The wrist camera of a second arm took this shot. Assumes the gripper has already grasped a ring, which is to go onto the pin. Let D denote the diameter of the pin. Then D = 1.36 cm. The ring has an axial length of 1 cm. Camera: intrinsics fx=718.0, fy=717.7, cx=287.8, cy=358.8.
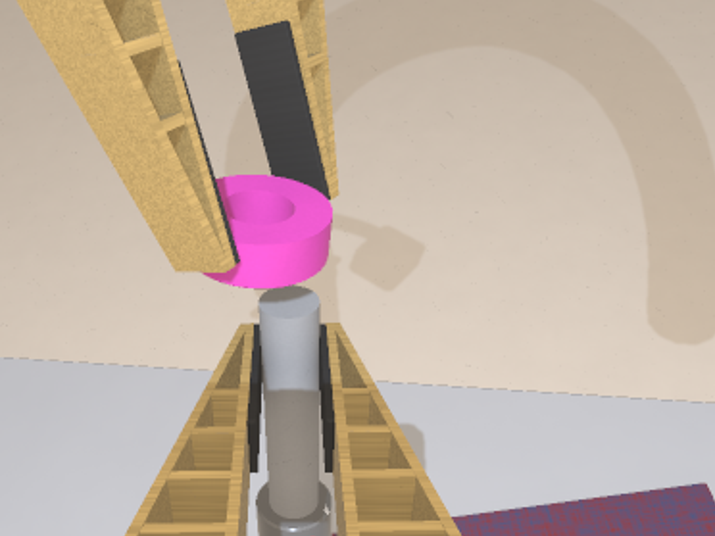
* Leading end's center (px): (257, 249)
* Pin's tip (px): (289, 301)
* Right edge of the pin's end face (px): (319, 300)
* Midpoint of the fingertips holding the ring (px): (261, 230)
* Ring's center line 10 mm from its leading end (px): (258, 207)
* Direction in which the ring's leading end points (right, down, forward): [-0.06, 0.77, 0.63]
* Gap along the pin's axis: 11.4 mm
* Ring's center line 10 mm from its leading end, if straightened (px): (254, 207)
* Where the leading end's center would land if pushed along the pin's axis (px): (259, 294)
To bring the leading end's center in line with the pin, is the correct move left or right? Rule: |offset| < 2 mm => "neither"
Right
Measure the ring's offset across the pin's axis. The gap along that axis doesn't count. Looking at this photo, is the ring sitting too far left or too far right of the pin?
It's sitting too far left.
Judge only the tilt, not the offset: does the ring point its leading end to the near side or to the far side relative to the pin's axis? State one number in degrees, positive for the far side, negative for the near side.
2
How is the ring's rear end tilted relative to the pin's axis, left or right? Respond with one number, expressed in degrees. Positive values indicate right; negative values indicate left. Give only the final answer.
5
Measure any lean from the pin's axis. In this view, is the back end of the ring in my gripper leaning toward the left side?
No
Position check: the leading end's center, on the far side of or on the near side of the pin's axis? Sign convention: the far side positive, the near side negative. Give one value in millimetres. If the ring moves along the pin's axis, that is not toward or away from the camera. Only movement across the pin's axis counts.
3.3
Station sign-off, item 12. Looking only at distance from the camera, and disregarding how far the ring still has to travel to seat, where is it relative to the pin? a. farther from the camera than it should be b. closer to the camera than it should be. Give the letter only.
a
